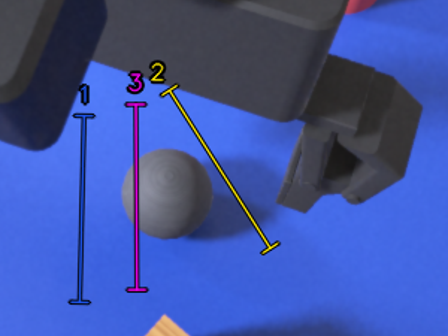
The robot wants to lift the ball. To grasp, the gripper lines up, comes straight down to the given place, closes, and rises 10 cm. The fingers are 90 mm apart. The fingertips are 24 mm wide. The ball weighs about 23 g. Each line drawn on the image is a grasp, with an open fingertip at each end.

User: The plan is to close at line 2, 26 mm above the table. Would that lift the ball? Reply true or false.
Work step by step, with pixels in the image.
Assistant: Open fingertips: [169, 90] and [270, 248]
Way in: clear.
The fingers overlap it by 10 mm from their tips.
They only catch its edge, so the first finger pushes it aside.
Answer: false
